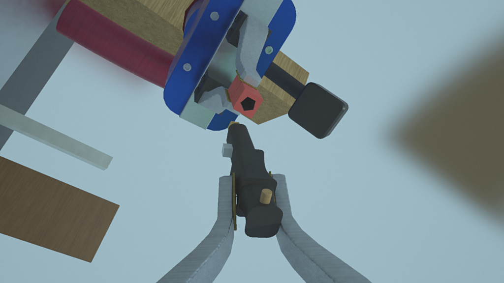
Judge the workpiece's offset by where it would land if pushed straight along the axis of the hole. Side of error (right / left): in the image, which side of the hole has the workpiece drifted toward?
Left
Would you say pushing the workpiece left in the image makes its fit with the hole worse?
Yes
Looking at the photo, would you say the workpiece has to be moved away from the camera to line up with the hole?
No
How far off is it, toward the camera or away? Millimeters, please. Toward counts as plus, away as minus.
-7.2 mm
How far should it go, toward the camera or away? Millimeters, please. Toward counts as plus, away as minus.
+7.2 mm
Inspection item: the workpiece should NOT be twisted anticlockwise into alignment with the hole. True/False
True
